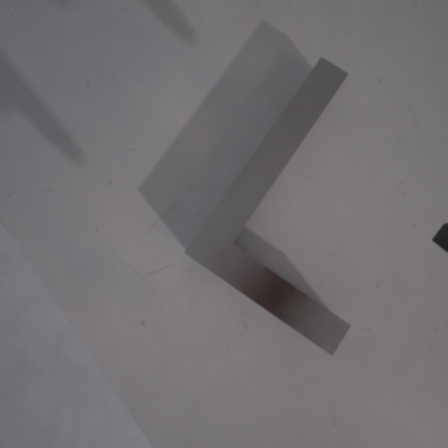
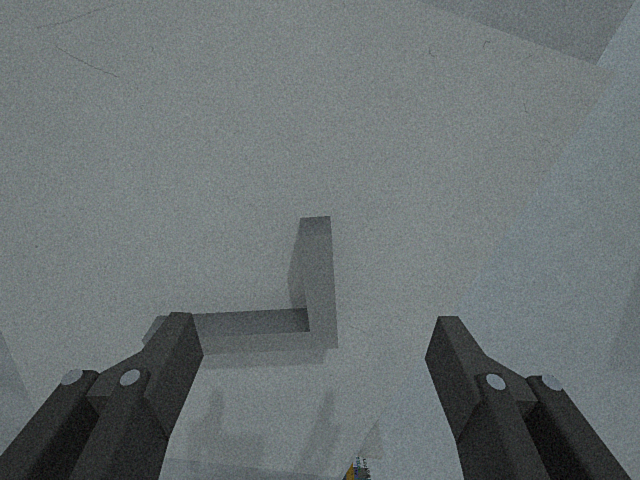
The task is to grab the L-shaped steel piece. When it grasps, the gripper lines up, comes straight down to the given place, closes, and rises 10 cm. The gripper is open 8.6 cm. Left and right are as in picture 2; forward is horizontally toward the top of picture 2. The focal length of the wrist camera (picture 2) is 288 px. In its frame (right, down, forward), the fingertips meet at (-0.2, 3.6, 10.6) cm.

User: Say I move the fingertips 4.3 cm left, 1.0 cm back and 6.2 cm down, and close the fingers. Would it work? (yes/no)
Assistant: no

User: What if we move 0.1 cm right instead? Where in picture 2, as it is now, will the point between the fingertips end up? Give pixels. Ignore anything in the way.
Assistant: (316, 337)

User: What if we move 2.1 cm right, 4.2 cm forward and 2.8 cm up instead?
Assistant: (409, 310)
